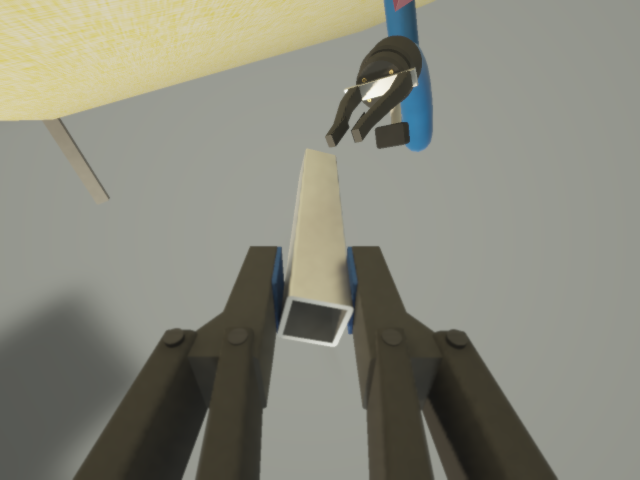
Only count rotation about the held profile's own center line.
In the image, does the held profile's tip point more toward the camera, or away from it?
away
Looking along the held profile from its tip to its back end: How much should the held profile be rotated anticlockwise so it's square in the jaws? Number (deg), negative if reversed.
-14
